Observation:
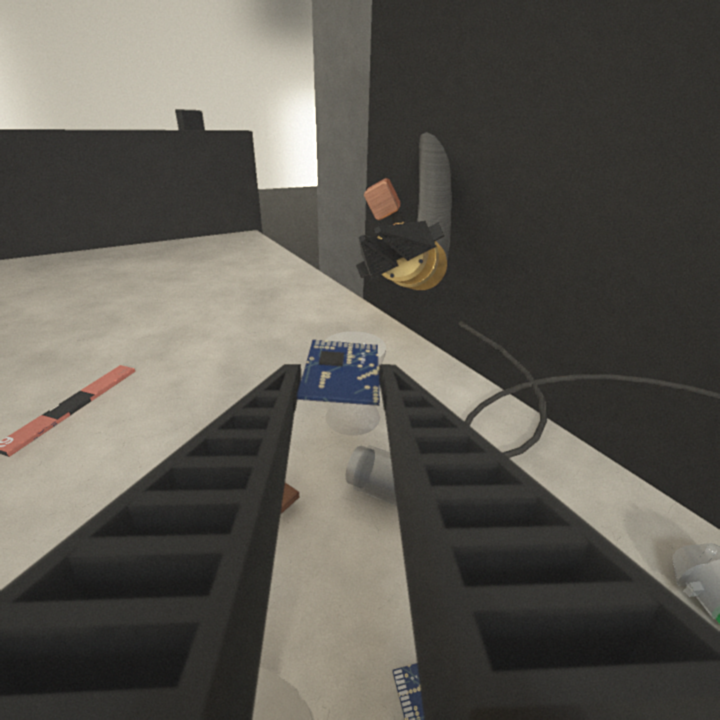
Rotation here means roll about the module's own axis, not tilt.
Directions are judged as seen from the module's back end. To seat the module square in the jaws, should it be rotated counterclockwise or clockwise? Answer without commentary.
counterclockwise
